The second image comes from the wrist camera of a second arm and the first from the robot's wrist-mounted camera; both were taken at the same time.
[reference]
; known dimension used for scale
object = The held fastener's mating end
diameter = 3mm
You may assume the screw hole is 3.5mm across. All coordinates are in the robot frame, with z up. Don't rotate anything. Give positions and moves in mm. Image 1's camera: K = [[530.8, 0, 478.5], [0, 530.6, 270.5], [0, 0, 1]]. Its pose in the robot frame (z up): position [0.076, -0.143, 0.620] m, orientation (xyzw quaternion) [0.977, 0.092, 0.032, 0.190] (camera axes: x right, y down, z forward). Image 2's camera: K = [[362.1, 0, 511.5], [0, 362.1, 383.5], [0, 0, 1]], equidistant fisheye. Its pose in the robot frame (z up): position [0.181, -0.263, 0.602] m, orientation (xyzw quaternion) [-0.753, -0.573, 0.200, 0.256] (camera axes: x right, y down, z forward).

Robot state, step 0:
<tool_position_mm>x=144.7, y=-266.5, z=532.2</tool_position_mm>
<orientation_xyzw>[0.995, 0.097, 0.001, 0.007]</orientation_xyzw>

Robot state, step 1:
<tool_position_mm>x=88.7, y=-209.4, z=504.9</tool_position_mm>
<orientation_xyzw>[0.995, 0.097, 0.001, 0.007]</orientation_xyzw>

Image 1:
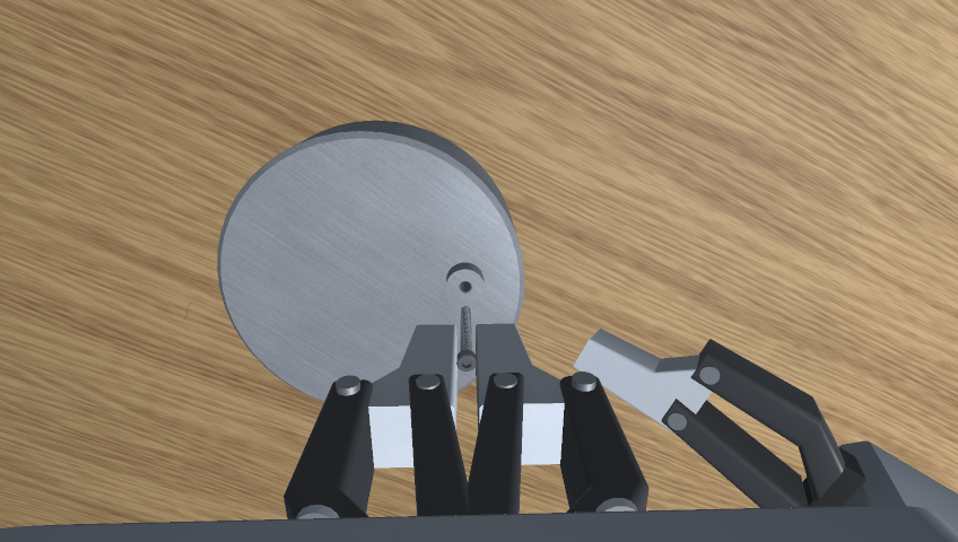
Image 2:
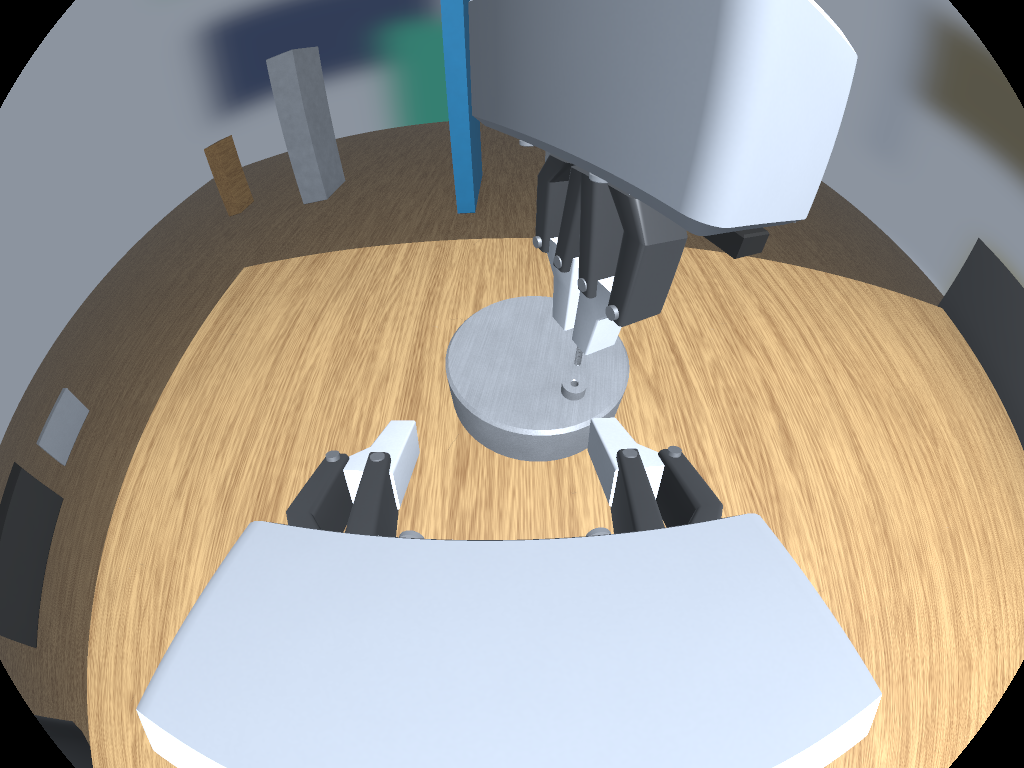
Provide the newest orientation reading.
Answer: [0.995, 0.097, 0.001, 0.007]
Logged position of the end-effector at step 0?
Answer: x=144.7, y=-266.5, z=532.2
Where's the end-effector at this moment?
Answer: x=88.7, y=-209.4, z=504.9
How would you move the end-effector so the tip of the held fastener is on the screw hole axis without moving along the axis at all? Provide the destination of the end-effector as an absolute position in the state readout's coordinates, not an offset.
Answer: x=88.4, y=-208.7, z=504.9
